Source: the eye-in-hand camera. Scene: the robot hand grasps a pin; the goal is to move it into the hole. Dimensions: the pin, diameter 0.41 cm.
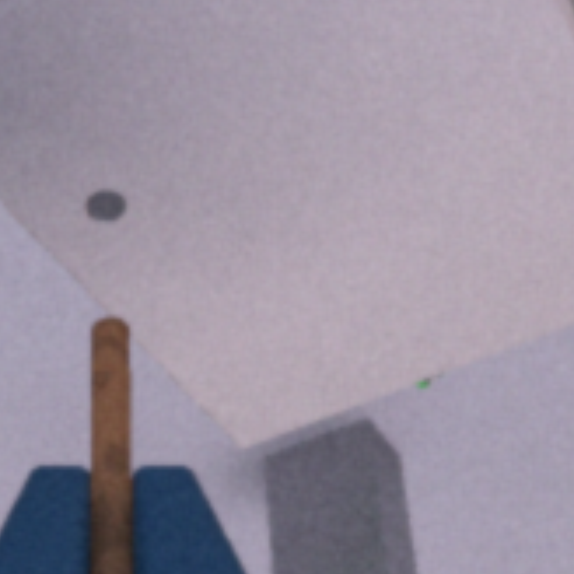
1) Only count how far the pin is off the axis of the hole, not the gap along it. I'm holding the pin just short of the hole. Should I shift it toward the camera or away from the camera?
I should shift it away from the camera.
